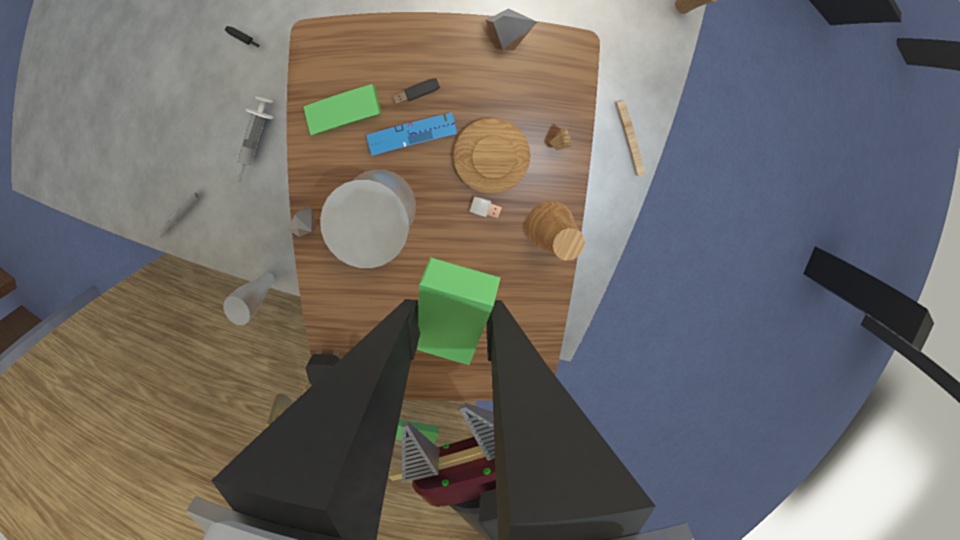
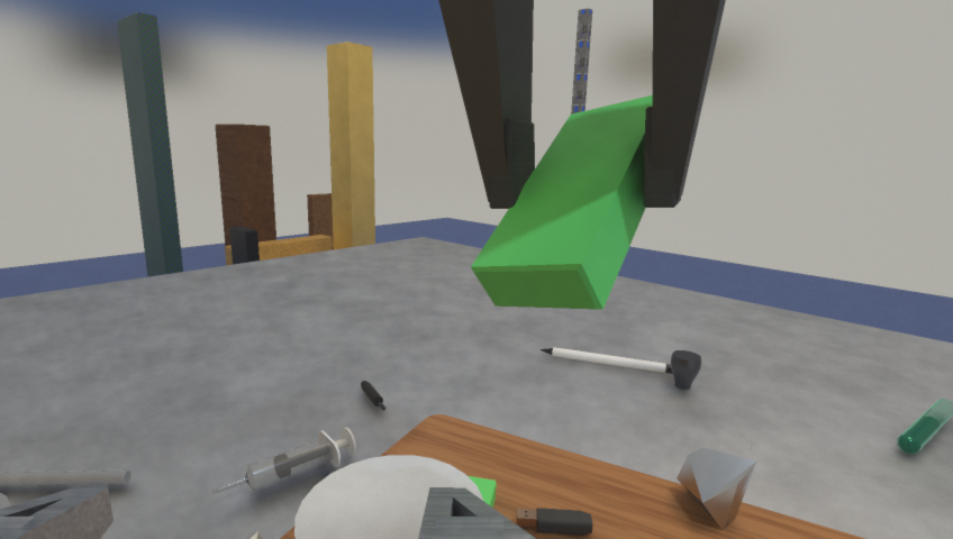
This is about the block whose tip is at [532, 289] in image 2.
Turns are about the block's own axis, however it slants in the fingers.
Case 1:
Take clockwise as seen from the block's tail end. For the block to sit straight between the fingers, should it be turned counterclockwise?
yes
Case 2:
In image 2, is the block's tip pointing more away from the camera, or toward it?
toward
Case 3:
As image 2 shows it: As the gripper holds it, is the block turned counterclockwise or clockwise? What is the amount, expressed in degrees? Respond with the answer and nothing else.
counterclockwise, 13°
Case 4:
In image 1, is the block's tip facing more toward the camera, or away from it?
away
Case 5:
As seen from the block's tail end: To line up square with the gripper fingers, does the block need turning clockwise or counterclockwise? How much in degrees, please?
counterclockwise, 13°
